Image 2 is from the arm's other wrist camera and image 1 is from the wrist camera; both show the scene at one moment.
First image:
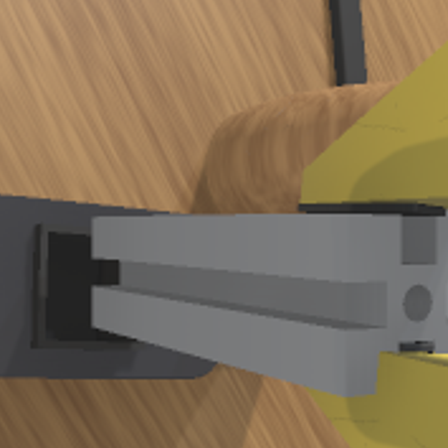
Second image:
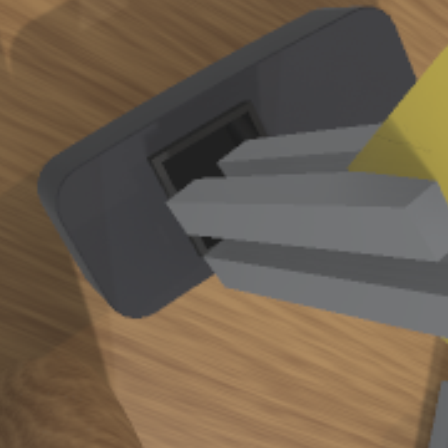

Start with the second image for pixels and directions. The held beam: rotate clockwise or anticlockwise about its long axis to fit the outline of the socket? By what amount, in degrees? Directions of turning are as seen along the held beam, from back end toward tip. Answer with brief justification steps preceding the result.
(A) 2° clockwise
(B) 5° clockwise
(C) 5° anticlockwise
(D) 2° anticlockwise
Across its tip, its midline runs from [206, 170] to [263, 255]
Matched to the socket, that would run from [210, 168] to [259, 257]
So it's rolled about 5° anticlockwise
Answer: B
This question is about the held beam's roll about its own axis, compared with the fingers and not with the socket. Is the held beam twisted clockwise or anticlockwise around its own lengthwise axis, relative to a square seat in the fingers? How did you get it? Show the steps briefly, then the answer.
Across its tip, its midline runs from [206, 170] to [263, 255]
Square in the fingers, that would run from [210, 168] to [259, 257]
So it's rolled about 5° anticlockwise
Answer: anticlockwise
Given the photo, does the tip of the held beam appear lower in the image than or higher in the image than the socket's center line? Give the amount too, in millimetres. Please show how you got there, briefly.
Tip at [235, 213], socket at [227, 180]
Gap along the axis ≈ 11.3 mm
Pushed straight in, it lands at [215, 204]
Its miss has a component of 26.6 px toward the bottom of the picture
Scale that way ≈ 4.99 px/mm
Offset = 26.6 / 4.99 = 5.3 mm
Answer: lower, 5.3 mm
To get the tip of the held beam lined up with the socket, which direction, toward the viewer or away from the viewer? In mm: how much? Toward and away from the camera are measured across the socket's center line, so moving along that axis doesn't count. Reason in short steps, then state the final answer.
The second image: tip at [235, 213], socket at [227, 180]
The first image: tip at [142, 270], socket at [94, 288]
Let g be the gap along the axis, d the offset away from the second image's camera, and s the offset downward in the second image
s ≈ 5.3 mm
In the second image it looks 3.7 mm out along the axis: 0.38 g + 0.93 d - 0.03 s = 3.7
In the first image it looks 9.3 mm out along the axis: 0.44 g - 0.42 d + 0.79 s = 9.3
Solving: g = 11.2 mm, d = -0.4 mm
Answer: away, 0.4 mm
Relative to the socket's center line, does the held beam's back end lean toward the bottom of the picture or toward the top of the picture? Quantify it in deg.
up, 8°
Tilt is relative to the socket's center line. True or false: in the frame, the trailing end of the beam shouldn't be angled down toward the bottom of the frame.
False
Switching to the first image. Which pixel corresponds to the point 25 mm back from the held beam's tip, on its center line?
[200, 277]
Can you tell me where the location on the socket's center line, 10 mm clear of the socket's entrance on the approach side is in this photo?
[117, 285]
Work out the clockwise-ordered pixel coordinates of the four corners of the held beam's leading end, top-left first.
[92, 217], [190, 216], [190, 321], [92, 326]
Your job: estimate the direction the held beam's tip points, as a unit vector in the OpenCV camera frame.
[-0.57, -0.12, 0.81]
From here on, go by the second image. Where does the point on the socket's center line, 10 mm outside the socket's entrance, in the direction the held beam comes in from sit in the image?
[245, 187]
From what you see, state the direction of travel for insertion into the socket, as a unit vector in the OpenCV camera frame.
[-0.54, -0.27, 0.80]
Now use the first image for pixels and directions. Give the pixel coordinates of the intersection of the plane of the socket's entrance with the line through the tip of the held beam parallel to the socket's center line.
[115, 274]
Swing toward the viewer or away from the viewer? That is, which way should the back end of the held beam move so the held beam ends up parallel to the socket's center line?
away
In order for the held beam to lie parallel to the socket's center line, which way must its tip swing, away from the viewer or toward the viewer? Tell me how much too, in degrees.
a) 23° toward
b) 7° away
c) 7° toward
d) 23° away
c
